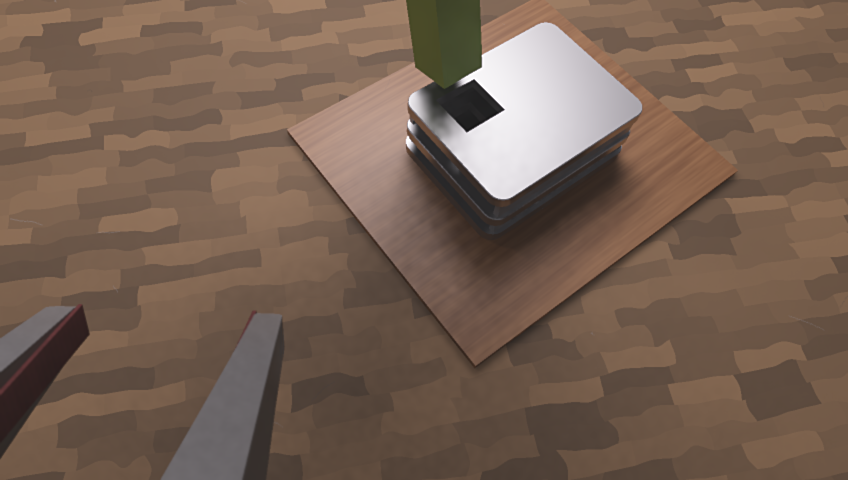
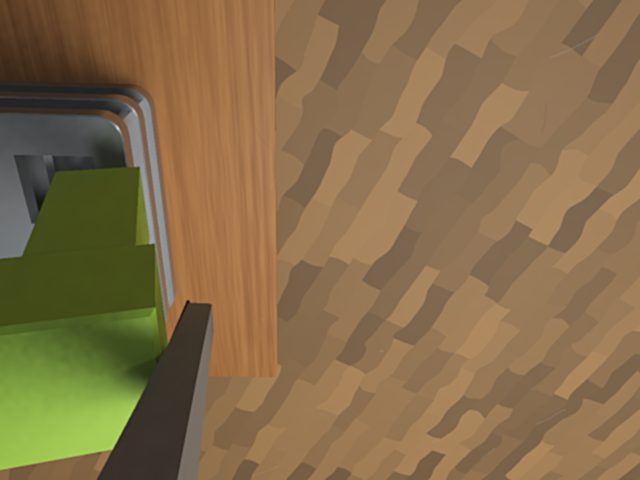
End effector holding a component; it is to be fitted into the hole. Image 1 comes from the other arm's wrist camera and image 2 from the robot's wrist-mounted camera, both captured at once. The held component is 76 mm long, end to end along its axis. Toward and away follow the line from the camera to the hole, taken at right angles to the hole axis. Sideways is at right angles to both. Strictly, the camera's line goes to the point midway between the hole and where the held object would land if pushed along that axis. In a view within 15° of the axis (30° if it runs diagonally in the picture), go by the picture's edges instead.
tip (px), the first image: (448, 67)
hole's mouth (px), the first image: (470, 105)
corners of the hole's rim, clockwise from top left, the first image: (435, 100), (474, 78), (505, 109), (466, 132)
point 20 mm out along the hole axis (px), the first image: (475, 74)
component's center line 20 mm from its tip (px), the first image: (445, 28)
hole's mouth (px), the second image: (61, 191)
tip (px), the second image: (104, 204)
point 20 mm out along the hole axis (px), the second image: (31, 222)
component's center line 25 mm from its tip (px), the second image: (97, 247)
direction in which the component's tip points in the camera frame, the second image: [-0.26, -0.48, 0.84]
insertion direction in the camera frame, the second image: [-0.02, -0.49, 0.87]
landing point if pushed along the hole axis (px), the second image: (116, 189)
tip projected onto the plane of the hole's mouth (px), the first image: (446, 83)
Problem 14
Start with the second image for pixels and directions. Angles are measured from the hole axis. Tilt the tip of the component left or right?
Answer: Right
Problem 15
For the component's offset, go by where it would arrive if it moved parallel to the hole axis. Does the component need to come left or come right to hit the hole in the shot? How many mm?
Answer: Left, 12 mm
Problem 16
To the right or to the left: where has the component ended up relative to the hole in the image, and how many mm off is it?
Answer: To the right, 12 mm
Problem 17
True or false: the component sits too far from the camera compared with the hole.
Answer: False
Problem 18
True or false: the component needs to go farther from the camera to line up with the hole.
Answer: True
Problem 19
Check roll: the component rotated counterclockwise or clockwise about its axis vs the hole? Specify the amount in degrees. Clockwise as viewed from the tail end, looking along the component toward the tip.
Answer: 0.0°
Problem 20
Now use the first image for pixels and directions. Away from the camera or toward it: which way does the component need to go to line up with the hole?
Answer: toward
